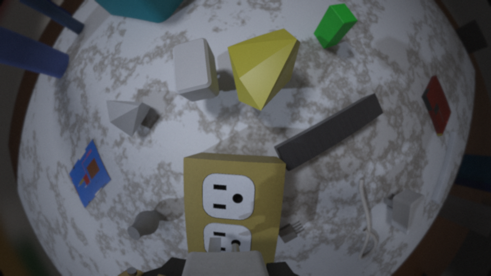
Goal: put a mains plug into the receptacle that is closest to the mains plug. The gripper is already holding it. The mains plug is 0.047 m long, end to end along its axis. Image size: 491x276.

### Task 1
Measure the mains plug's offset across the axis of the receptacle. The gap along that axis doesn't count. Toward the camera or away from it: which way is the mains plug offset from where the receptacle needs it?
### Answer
Toward

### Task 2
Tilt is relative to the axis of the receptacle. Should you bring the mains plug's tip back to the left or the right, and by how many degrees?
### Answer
The right, 9°

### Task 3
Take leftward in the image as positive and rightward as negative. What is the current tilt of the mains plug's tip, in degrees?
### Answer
9°

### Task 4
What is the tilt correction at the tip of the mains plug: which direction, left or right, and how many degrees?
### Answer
Right, 9°
